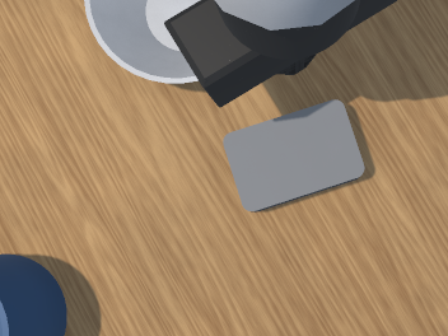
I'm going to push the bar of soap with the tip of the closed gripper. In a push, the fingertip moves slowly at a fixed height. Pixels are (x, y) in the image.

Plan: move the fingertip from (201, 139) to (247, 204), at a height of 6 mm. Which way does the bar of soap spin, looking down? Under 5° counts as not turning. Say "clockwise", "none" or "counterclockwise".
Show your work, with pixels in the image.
In the image, it goes mostly down.
The center of mass is at (294, 156).
The push's line passes left of the center of mass.
Pushing down, left of the center of mass, turns it counterclockwise.
Answer: counterclockwise
